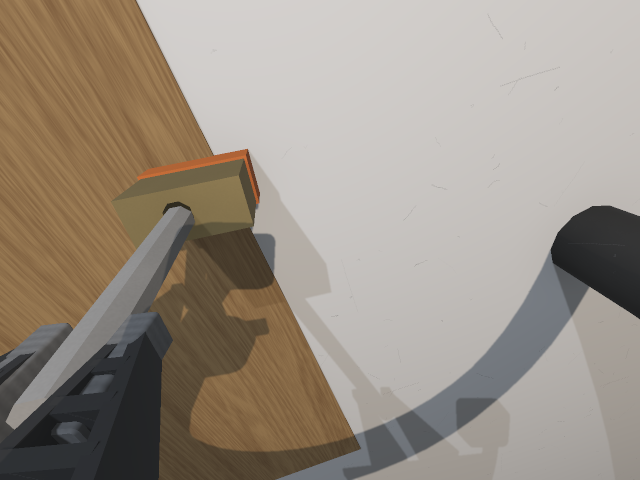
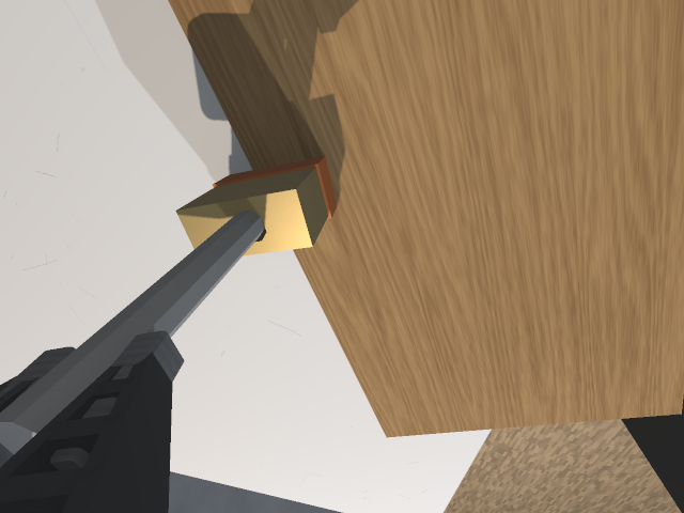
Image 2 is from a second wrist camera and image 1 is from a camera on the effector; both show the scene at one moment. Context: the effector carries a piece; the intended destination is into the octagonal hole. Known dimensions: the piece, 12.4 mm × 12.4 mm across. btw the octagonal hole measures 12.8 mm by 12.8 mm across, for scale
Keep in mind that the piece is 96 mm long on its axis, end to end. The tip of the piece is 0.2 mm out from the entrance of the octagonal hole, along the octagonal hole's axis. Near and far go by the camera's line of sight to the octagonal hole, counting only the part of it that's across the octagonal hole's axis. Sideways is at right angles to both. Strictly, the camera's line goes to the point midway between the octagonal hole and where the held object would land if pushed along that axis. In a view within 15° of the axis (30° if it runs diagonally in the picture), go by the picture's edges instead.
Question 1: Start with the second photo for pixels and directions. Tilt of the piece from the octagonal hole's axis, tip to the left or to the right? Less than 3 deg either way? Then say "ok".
ok
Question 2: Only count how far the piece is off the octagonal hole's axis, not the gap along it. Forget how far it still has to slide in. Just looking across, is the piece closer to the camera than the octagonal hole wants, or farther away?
closer
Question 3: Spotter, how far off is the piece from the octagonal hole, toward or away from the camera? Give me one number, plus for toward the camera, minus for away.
+1 mm
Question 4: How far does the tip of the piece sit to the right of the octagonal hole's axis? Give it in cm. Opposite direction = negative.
-0.2
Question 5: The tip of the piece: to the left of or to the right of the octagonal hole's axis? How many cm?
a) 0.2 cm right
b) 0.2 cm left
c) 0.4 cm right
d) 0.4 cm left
b
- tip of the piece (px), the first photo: [180, 219]
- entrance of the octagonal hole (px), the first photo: [178, 215]
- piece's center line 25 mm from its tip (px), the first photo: [163, 244]
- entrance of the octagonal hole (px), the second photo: [251, 228]
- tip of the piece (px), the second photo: [249, 224]
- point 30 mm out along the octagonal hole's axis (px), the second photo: [217, 263]
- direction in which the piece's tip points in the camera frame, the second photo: [0.15, -0.48, 0.86]
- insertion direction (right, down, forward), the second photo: [0.15, -0.48, 0.86]
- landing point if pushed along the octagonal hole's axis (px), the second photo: [249, 224]
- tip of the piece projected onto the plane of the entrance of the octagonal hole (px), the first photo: [180, 219]
